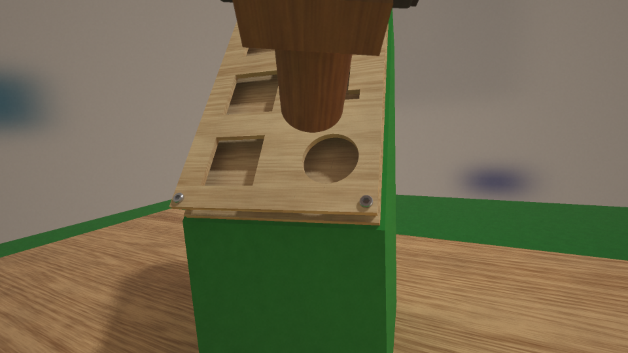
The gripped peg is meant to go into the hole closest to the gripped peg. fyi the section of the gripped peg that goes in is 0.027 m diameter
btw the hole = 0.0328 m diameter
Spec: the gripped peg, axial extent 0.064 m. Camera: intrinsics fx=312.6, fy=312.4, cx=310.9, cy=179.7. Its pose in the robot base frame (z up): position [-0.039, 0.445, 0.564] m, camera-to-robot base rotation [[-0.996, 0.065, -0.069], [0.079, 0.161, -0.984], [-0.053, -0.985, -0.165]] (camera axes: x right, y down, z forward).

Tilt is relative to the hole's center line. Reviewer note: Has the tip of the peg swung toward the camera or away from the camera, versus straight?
The tip has swung 7° away from the camera.
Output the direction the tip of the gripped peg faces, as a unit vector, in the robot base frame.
[-0.01, -0.81, -0.59]
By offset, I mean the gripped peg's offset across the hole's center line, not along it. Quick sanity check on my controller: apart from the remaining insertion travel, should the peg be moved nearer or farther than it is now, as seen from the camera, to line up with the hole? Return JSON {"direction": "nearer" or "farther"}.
{"direction": "farther"}
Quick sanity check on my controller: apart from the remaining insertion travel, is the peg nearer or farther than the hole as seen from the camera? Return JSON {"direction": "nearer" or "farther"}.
{"direction": "nearer"}
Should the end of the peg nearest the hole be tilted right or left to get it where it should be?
right
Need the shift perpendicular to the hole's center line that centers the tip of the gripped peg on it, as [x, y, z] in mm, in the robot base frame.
[1.3, -2.0, 1.8]
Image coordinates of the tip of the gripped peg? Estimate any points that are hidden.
[311, 110]
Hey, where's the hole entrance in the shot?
[329, 157]
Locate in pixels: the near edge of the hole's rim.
[339, 181]
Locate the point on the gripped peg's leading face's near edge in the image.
[319, 130]
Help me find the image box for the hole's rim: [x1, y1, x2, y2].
[301, 133, 358, 183]
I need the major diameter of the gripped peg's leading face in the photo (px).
52
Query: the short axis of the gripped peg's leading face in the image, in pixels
41
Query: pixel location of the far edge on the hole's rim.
[321, 136]
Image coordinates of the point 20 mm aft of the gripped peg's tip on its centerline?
[312, 76]
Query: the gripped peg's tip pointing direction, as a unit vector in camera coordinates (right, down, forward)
[-0.02, 0.45, 0.89]
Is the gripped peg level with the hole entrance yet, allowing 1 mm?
no
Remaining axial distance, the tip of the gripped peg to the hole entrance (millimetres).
43.8 mm
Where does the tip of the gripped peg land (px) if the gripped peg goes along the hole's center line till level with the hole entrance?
[332, 161]
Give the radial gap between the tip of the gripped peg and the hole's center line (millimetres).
3.0
